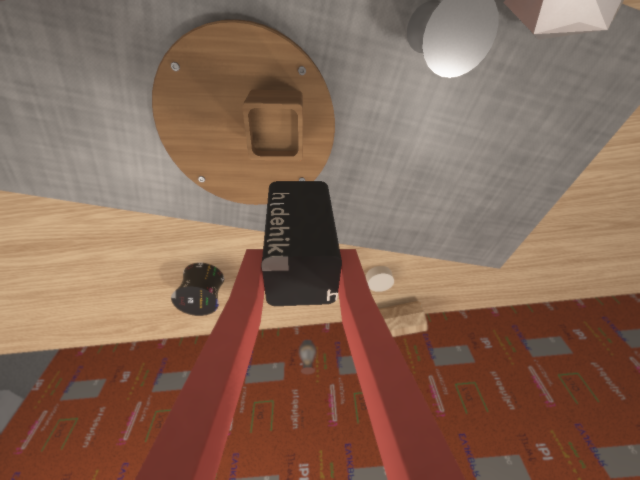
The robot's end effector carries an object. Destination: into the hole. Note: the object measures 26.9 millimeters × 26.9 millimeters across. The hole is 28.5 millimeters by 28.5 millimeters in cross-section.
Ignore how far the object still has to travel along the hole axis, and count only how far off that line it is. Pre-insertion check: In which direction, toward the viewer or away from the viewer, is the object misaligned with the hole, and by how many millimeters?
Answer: Away from the viewer, 11 mm

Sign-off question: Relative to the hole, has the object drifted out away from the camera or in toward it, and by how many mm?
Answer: Out away from the camera, 11 mm

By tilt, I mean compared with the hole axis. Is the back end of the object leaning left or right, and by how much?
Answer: Right, 2°

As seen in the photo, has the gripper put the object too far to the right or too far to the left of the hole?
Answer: It has put it too far to the right.

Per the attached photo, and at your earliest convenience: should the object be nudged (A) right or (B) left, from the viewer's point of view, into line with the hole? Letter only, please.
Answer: B

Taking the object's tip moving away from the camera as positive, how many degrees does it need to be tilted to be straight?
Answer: 3°
